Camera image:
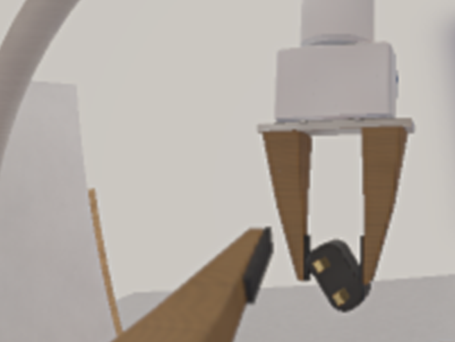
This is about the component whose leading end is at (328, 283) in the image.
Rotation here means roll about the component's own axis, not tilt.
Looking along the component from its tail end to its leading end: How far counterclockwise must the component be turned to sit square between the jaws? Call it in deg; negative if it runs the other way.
31
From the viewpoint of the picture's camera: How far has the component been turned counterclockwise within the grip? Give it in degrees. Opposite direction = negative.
31
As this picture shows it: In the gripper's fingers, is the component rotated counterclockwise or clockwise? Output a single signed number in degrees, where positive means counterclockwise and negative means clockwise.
31
